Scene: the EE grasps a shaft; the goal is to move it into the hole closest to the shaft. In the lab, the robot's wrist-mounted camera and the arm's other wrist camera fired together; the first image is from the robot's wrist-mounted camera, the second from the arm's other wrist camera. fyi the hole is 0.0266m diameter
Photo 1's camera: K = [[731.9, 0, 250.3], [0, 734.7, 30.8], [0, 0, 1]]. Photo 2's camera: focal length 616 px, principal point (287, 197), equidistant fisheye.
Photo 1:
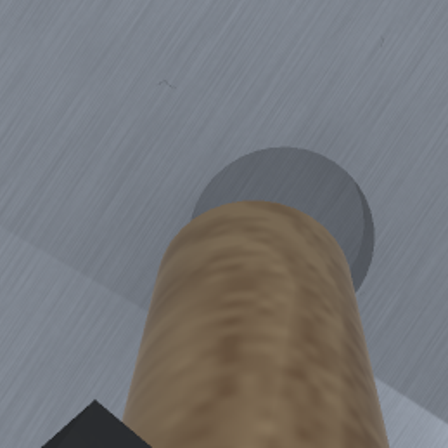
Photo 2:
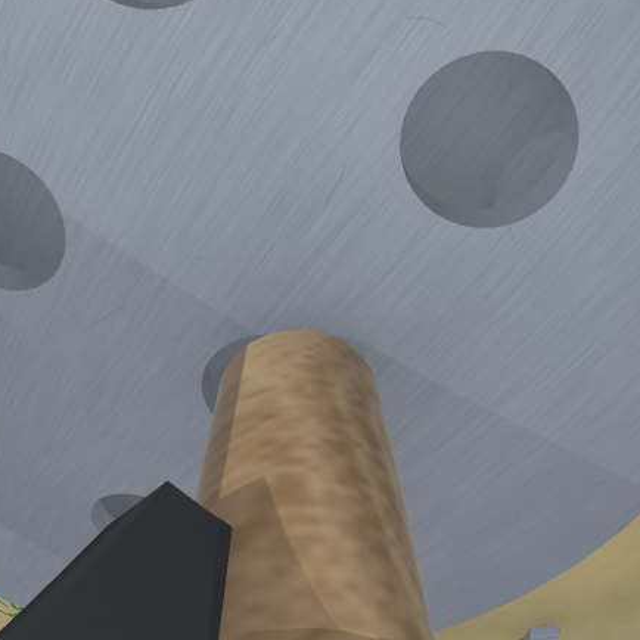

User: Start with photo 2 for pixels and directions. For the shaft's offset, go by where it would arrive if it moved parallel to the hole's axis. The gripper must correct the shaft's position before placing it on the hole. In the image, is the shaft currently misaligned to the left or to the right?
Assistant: To the right
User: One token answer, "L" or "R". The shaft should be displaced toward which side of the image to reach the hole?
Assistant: L
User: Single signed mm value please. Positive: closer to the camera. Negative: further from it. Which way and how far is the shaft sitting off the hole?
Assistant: 5.0
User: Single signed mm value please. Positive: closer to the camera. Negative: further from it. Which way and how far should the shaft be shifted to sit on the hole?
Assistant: -5.0
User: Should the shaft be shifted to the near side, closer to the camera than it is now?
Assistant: No
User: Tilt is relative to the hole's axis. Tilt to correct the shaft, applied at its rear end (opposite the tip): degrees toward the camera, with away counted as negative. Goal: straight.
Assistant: -11°
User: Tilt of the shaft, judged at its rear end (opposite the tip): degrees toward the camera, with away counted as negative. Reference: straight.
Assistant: 11°
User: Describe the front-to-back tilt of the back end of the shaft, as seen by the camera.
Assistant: Leaning toward the camera
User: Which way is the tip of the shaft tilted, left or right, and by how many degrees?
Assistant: Left, 3 degrees
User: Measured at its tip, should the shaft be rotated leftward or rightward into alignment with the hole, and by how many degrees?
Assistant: Rightward, 3°
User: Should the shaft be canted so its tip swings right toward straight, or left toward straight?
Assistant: Right
